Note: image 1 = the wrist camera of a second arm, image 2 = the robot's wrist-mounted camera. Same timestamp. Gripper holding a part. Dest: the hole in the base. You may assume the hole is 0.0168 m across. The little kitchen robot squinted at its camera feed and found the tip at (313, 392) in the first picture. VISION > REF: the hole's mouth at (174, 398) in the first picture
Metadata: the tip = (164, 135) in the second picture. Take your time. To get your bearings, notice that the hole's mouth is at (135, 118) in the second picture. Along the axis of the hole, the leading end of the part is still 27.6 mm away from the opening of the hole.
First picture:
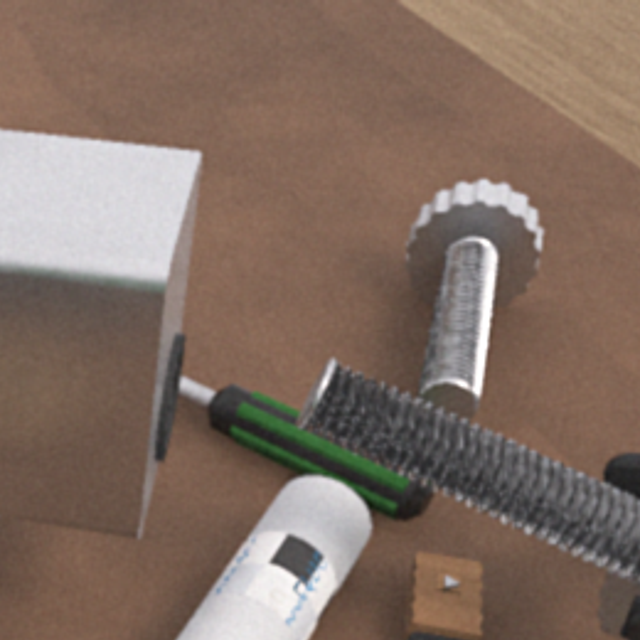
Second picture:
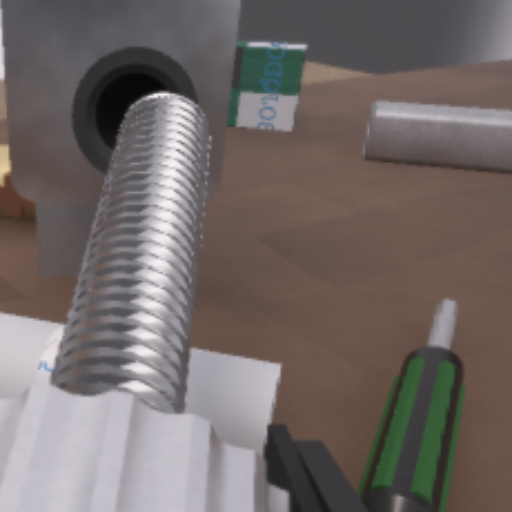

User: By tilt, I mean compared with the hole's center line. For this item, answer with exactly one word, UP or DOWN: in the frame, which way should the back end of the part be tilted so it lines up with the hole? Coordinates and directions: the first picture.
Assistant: UP
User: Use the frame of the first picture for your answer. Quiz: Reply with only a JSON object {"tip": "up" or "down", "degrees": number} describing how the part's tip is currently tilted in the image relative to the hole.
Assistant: {"tip": "up", "degrees": 16}
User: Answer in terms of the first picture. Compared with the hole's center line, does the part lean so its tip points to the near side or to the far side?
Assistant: Near side
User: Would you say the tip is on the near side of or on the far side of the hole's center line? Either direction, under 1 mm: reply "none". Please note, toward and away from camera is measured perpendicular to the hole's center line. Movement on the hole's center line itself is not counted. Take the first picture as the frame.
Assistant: Far side
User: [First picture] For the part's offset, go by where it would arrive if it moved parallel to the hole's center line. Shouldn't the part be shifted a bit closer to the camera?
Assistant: Yes
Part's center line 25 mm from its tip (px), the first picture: (425, 443)
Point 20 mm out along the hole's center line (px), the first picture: (271, 412)
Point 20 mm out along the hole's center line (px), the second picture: (136, 143)
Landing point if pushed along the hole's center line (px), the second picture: (158, 102)
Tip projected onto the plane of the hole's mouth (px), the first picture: (178, 373)
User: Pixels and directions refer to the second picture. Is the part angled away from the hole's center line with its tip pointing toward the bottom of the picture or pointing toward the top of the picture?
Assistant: Up
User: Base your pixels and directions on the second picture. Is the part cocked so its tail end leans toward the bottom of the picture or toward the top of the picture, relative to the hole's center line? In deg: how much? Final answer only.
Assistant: 15° down
